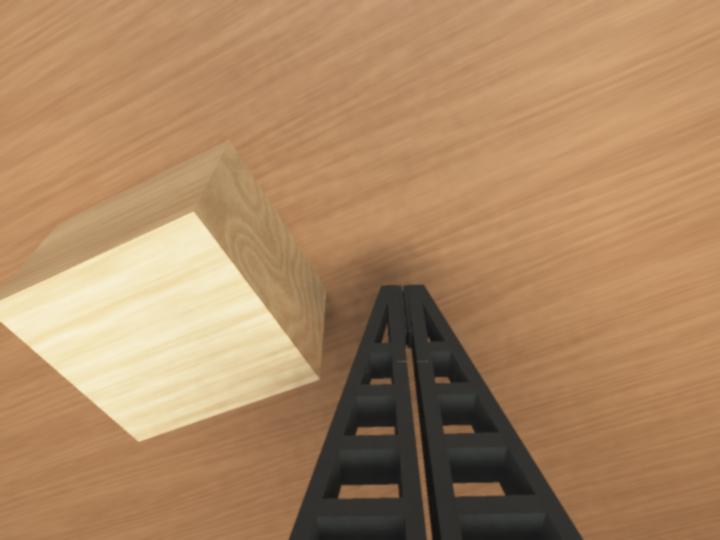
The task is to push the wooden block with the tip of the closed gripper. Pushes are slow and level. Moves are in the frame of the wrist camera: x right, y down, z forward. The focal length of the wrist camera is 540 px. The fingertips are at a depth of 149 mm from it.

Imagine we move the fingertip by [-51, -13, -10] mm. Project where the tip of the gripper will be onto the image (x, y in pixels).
[208, 244]

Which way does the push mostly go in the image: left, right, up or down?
left

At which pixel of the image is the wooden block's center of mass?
[182, 296]

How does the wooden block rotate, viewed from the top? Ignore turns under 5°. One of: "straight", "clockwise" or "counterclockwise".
counterclockwise
